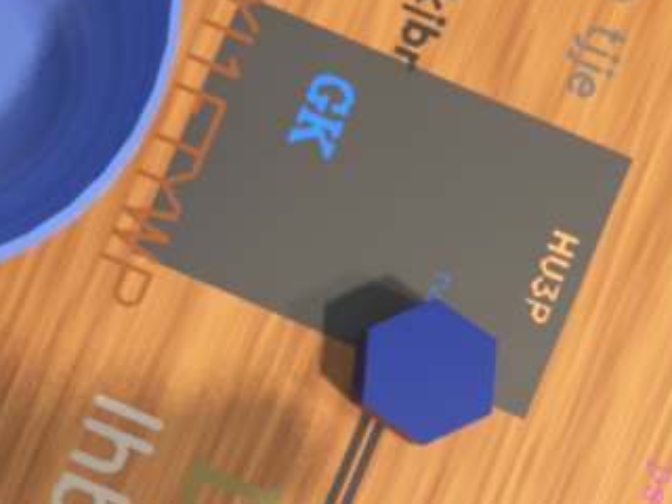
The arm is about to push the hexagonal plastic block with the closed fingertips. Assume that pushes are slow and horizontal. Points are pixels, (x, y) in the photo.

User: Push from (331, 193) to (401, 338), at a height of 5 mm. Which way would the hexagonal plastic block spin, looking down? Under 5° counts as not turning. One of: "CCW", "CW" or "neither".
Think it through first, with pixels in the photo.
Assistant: In the photo, it goes mostly down.
The center of mass is at (422, 372).
The push's line passes through the center of mass.
Pushing down, through the center of mass, slides it with almost no turn.
Answer: neither
